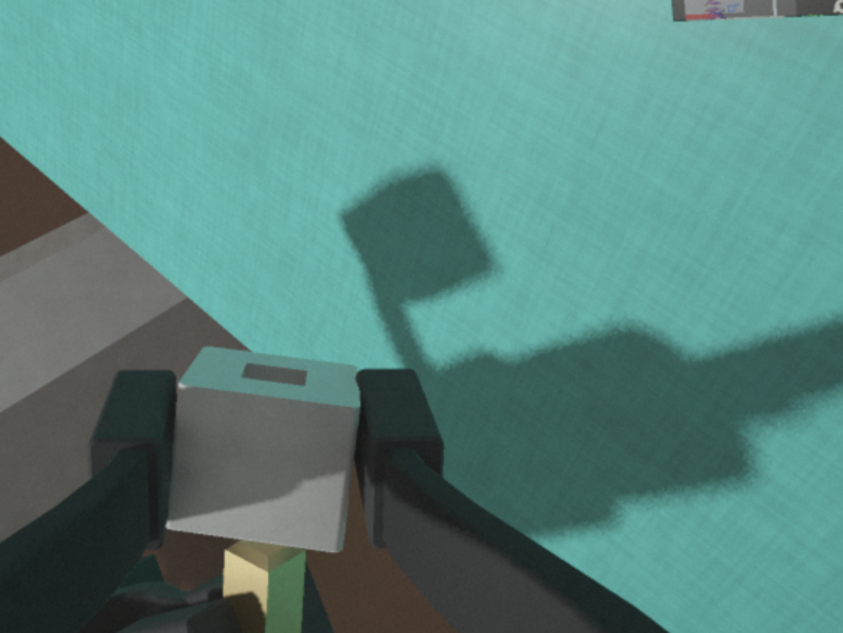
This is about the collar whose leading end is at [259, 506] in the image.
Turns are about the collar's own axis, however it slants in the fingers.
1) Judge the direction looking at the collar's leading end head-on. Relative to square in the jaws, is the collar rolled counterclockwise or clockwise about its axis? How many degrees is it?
5 degrees counterclockwise
